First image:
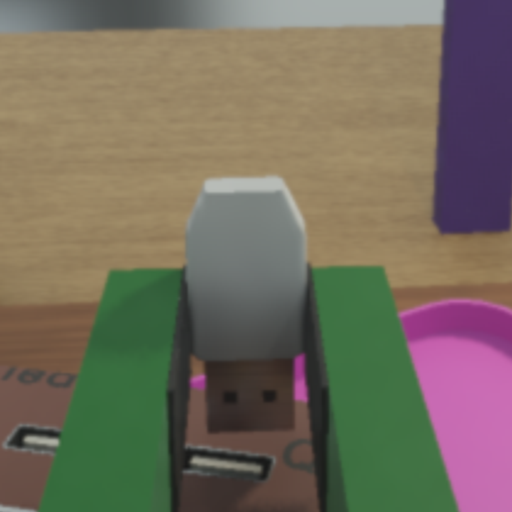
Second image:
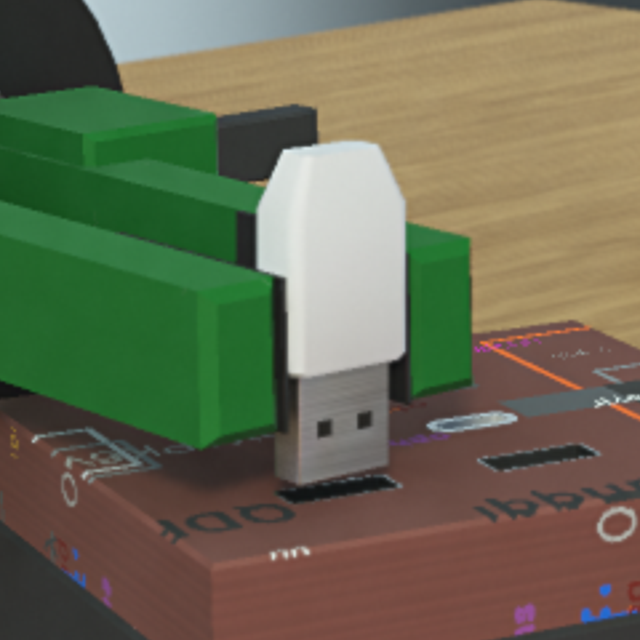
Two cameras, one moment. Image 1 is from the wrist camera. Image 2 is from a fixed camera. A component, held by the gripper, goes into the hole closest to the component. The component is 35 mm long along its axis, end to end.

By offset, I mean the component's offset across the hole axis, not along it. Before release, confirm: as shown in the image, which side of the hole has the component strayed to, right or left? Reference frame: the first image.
Right
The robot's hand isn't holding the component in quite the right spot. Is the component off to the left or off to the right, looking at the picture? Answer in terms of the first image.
It's off to the right.
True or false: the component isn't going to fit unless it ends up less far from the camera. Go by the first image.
True
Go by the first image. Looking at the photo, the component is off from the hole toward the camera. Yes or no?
No
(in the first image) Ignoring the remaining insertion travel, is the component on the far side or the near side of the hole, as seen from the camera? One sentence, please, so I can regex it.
It is on the far side.
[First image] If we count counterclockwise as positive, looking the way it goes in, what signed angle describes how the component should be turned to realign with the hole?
-14°
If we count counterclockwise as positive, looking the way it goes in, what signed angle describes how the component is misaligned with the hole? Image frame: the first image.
14°
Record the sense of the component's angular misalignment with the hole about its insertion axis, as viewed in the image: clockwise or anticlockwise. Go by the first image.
anticlockwise
